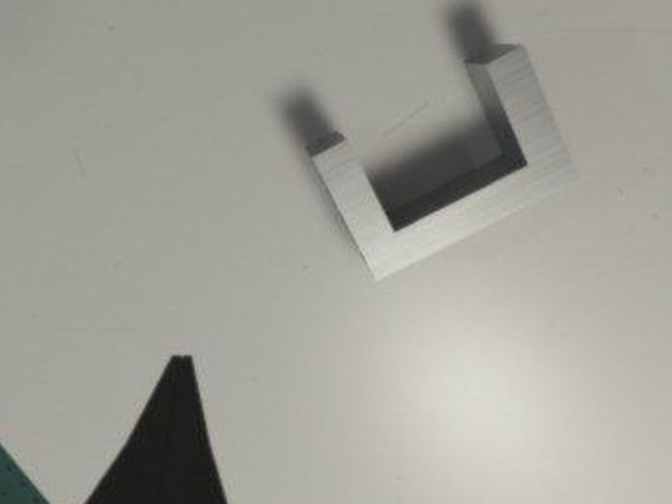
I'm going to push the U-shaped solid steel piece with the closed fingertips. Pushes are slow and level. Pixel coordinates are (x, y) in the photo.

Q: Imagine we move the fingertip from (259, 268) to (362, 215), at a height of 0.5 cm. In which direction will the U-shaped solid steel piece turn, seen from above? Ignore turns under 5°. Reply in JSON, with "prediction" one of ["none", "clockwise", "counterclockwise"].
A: {"prediction": "none"}
